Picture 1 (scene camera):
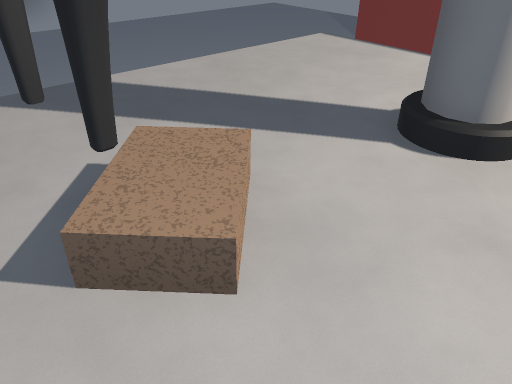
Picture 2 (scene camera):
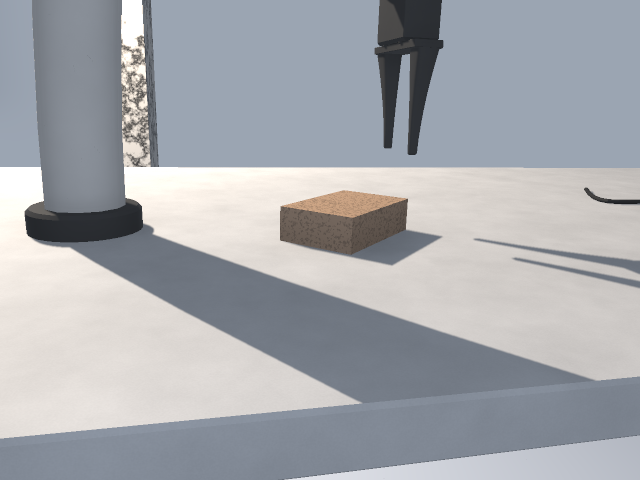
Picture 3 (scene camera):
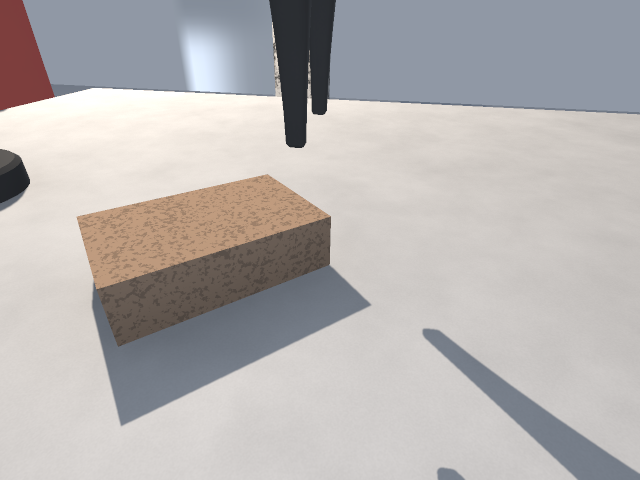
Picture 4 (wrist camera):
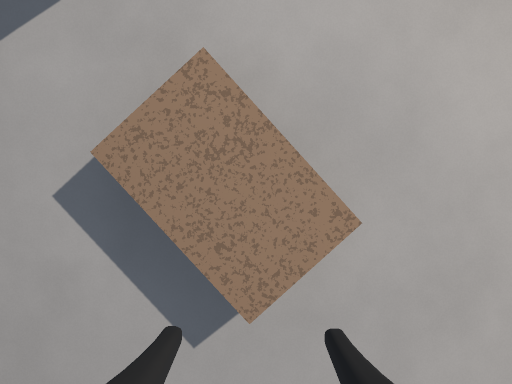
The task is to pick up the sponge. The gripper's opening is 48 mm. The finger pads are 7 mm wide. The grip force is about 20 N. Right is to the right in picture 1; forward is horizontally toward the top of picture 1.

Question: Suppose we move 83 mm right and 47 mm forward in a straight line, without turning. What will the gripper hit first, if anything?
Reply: Nothing
